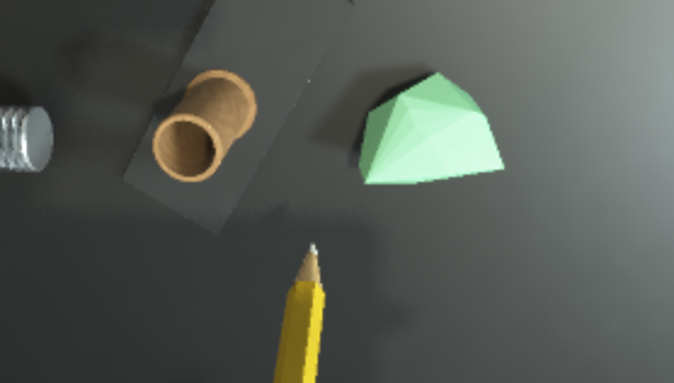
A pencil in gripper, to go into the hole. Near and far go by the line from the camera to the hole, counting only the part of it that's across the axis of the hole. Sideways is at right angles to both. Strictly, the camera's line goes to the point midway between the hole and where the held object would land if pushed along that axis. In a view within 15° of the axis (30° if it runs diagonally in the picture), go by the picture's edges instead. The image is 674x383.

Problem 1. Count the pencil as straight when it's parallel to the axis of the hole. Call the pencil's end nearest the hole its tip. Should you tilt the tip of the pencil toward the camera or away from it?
away
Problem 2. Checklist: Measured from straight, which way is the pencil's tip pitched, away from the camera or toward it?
The tip is pitched 11° toward the camera.
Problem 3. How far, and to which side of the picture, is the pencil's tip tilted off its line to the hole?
5° to the left
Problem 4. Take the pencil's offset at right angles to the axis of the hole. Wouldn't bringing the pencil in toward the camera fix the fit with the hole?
Yes
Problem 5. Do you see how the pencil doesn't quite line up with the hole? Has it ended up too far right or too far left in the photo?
It's ended up too far right.
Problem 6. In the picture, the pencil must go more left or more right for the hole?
More left
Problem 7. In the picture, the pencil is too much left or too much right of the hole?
Too much right
